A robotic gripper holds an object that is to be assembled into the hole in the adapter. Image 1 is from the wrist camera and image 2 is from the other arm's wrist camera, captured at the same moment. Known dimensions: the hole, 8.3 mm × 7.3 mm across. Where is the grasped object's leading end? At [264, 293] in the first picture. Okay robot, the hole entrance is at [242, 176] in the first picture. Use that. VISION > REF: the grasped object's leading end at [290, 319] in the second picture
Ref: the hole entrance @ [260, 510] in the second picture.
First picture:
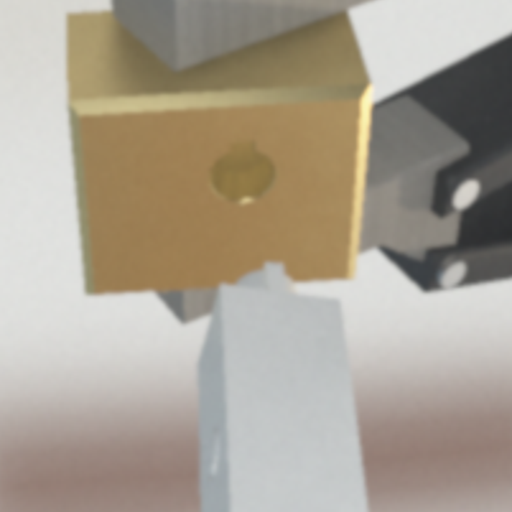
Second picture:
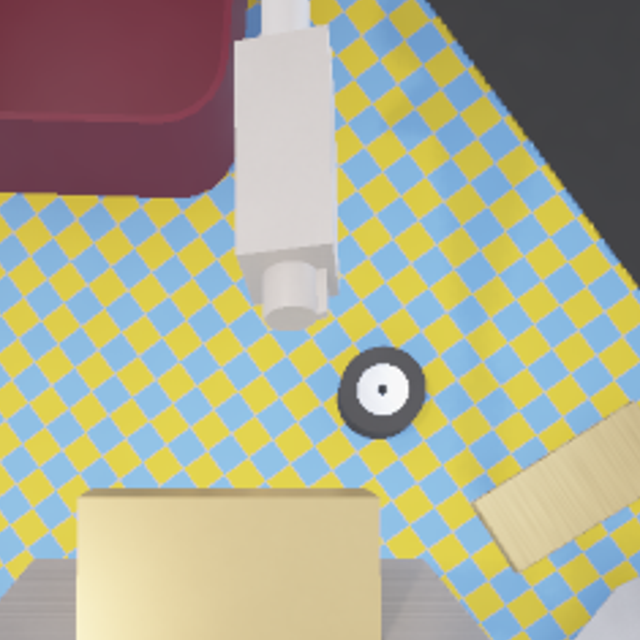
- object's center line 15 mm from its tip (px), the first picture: [273, 411]
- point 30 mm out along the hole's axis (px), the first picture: [275, 376]
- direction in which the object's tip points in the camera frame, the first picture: [0.04, -0.67, 0.74]
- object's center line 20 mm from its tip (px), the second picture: [288, 158]
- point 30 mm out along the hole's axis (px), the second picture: [259, 254]
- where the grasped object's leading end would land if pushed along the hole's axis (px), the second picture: [291, 511]
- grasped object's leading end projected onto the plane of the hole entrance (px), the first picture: [240, 150]
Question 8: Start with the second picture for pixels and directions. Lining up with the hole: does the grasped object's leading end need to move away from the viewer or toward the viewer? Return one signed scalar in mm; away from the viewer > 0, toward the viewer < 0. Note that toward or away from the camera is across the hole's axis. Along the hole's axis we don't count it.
-0.5
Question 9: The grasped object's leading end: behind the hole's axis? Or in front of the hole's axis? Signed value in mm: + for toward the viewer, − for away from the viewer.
-0.5
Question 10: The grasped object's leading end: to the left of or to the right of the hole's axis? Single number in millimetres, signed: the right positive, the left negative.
3.6
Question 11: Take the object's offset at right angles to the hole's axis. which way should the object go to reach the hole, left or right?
left
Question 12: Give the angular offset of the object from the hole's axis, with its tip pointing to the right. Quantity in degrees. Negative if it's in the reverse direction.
1
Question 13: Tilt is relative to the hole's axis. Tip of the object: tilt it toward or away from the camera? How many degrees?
Away, 3°
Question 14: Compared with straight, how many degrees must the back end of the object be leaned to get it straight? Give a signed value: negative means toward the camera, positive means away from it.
-3°
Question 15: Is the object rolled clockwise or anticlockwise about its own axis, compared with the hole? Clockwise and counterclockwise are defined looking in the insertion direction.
clockwise
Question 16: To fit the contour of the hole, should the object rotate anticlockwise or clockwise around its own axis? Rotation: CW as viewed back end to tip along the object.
anticlockwise
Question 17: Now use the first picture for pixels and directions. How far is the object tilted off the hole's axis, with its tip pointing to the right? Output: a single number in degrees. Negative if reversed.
3
